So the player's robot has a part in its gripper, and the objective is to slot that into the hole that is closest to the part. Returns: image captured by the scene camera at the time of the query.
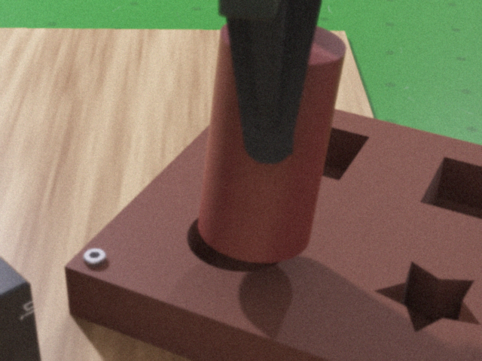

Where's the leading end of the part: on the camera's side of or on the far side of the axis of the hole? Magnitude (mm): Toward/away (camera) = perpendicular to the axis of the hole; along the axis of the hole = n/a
Camera's side, 10 mm
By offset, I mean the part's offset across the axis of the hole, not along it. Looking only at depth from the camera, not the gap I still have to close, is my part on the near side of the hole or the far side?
It's on the near side.
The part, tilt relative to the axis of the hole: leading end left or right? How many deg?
Left, 5°
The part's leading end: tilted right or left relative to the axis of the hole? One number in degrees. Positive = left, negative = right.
5
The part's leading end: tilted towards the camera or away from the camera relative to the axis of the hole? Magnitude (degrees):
Towards, 4°
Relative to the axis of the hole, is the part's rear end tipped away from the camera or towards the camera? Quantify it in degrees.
Away, 4°
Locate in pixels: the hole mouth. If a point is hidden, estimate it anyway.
(240, 237)
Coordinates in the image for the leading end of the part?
(254, 229)
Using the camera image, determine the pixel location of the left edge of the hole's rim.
(187, 234)
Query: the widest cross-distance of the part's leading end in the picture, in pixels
112 px
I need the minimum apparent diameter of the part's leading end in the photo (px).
61 px
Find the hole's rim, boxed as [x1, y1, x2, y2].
[187, 205, 294, 271]
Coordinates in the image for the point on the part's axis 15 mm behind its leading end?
(262, 177)
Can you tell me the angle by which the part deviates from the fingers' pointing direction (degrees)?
7°
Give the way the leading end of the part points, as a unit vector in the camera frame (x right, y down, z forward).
[-0.12, 0.86, 0.50]
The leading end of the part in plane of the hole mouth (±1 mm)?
No
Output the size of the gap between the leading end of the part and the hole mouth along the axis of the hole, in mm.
10 mm
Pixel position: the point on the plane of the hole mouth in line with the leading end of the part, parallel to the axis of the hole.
(252, 262)
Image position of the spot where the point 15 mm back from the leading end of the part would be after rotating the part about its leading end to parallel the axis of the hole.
(256, 179)
